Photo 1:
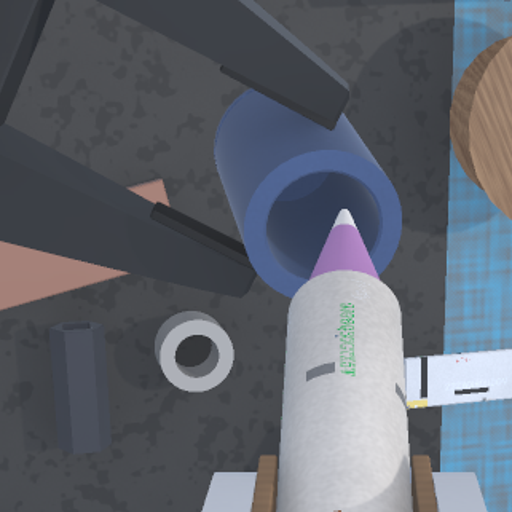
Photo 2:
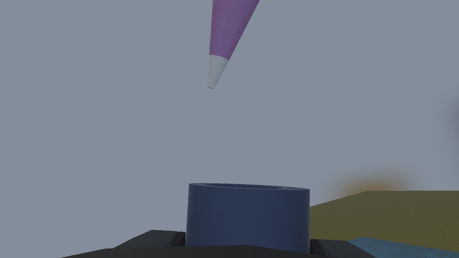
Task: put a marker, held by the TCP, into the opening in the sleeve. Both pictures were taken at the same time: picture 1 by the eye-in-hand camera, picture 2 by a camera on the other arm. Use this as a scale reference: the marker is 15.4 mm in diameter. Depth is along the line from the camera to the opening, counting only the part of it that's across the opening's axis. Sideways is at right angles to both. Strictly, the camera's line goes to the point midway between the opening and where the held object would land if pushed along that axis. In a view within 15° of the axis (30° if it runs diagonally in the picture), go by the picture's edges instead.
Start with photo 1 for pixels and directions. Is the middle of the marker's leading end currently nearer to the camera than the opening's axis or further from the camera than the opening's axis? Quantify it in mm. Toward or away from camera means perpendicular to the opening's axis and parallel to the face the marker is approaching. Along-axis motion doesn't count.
Nearer, 10 mm
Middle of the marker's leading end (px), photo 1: (344, 213)
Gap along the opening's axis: 22 mm
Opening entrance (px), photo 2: (248, 186)
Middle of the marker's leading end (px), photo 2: (210, 87)
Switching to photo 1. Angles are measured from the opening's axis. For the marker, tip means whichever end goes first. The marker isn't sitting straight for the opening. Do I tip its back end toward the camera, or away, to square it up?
Toward
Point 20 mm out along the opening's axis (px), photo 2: (251, 102)
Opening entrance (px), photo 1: (323, 228)
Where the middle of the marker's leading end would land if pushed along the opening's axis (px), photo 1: (318, 166)
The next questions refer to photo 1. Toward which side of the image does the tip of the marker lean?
Right
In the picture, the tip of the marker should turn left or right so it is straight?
left
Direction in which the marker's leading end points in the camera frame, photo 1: [0.00, -0.64, 0.77]
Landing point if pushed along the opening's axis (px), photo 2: (205, 185)
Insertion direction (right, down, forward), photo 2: [-0.04, 0.99, -0.14]
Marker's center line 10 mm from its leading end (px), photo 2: (222, 45)
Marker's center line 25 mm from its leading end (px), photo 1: (344, 305)
